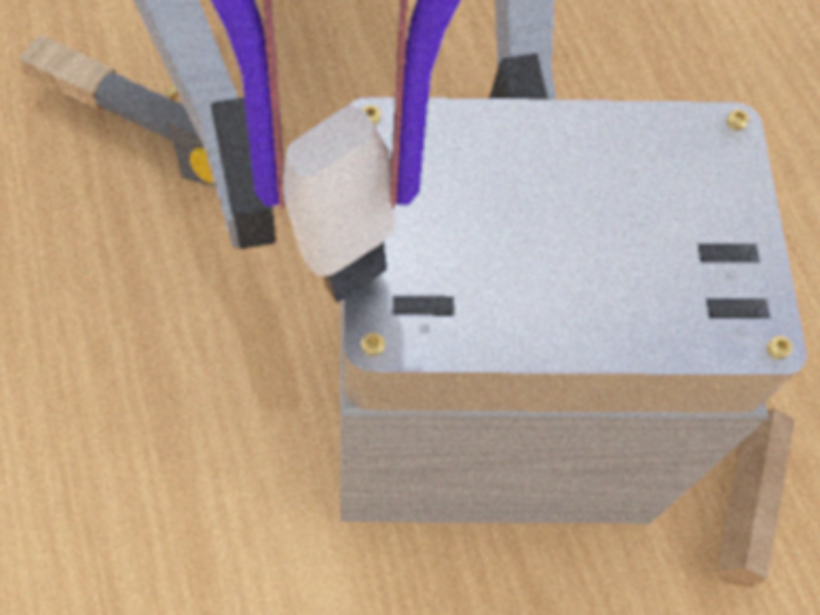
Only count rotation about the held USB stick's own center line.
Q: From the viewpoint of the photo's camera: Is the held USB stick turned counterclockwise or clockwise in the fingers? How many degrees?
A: 31° counterclockwise
